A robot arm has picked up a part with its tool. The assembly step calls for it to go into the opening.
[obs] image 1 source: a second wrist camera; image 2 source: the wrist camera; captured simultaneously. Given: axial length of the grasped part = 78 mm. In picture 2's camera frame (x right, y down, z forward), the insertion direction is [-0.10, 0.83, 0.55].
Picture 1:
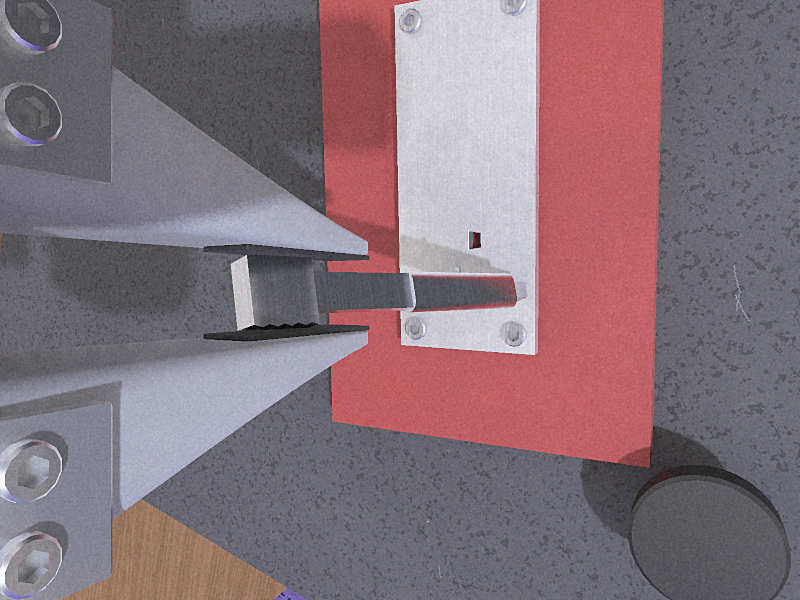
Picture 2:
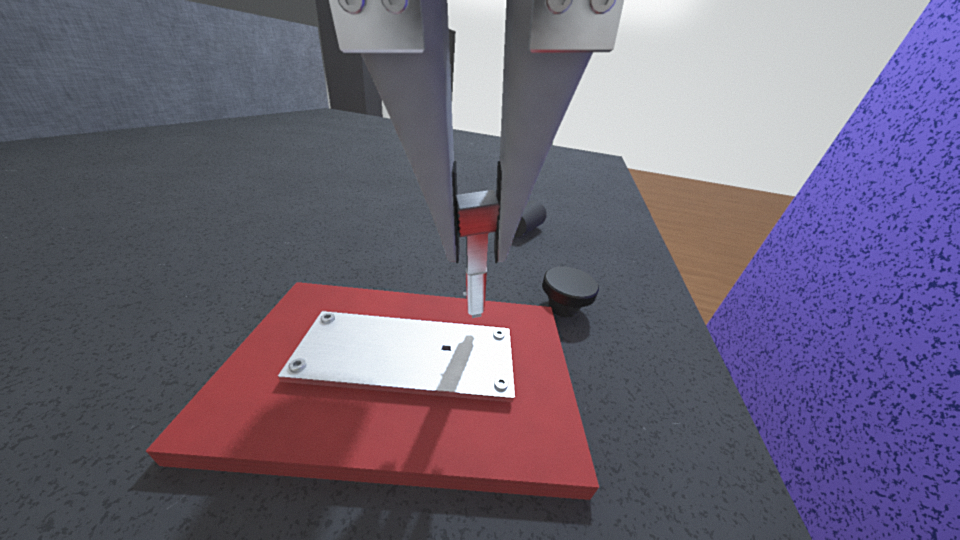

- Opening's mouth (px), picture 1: (474, 240)
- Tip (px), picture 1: (521, 290)
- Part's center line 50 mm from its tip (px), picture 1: (371, 292)
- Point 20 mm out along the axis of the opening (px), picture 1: (448, 242)
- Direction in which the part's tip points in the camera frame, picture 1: [0.74, -0.01, 0.67]
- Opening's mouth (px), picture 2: (446, 347)
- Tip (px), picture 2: (475, 314)
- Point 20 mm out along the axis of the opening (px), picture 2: (448, 317)
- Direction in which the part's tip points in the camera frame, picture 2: [-0.01, 0.57, 0.82]
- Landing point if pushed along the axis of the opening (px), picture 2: (474, 327)
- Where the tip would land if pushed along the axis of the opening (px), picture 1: (530, 287)
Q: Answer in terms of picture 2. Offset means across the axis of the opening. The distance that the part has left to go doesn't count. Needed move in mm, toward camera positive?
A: 15.9 mm
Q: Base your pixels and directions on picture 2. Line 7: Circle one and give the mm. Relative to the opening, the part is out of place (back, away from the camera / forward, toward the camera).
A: Back, away from the camera, 15.9 mm
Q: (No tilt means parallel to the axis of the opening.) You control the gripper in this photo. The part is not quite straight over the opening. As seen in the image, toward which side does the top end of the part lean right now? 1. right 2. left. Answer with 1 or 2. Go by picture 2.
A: 2
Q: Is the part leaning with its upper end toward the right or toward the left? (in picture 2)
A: Its upper end is leaning toward the left.
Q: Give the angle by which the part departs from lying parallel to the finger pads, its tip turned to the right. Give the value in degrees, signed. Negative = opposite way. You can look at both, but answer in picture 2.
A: 0
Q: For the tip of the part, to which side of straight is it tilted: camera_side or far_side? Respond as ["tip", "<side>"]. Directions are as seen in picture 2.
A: ["tip", "far_side"]
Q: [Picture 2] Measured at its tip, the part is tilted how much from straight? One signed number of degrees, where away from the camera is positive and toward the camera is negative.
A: +22°
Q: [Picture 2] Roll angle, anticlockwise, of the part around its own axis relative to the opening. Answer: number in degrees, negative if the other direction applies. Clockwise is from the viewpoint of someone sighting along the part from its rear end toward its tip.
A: +15
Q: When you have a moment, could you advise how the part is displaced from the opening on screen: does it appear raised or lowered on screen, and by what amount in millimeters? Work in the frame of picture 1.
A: Lowered, 15.9 mm
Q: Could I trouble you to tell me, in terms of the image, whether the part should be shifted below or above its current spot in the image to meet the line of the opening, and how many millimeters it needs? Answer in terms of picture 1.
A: Above, 15.9 mm
